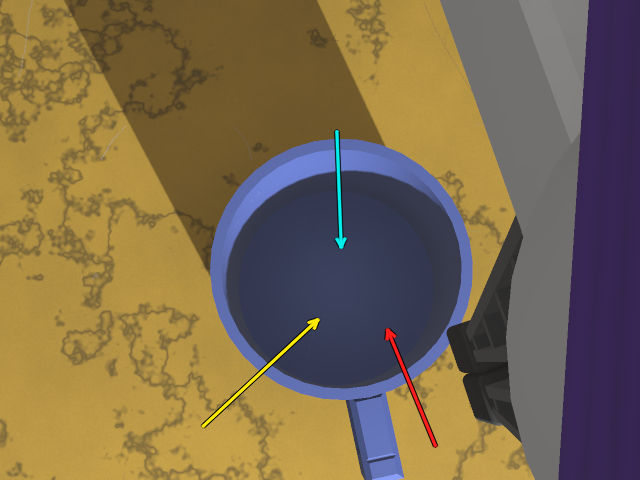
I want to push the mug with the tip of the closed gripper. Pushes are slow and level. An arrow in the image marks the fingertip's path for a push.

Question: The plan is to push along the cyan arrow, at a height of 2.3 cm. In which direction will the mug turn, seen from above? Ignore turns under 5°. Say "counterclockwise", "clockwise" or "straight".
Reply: straight
